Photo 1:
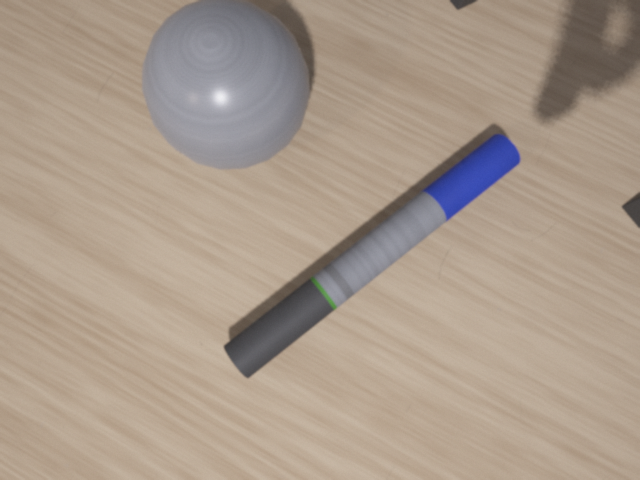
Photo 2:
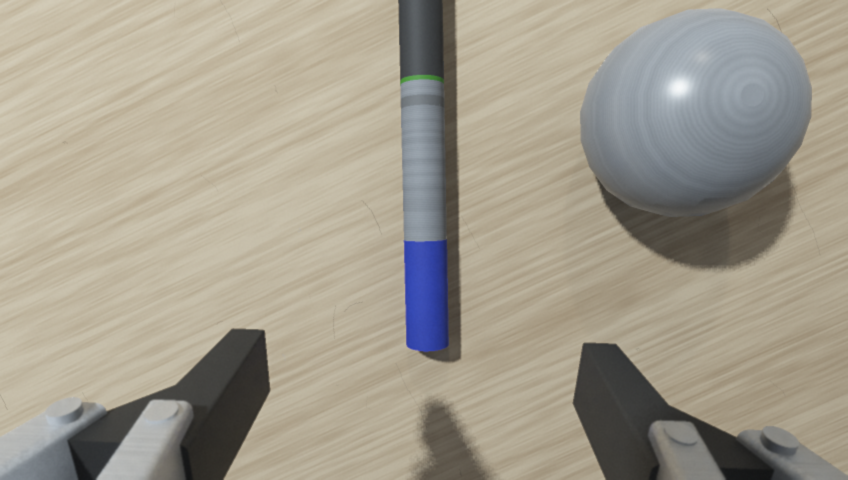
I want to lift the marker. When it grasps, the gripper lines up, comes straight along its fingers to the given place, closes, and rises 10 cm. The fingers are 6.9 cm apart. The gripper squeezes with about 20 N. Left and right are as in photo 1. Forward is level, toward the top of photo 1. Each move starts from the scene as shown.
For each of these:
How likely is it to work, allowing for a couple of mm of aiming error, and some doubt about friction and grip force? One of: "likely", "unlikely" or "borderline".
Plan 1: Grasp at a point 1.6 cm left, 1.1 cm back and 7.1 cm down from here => likely
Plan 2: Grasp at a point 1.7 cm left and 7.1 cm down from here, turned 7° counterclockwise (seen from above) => likely
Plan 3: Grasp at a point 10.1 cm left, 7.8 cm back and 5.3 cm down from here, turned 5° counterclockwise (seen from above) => unlikely
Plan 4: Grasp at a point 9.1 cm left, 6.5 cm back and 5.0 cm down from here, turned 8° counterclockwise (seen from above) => unlikely
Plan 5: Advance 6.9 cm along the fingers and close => borderline
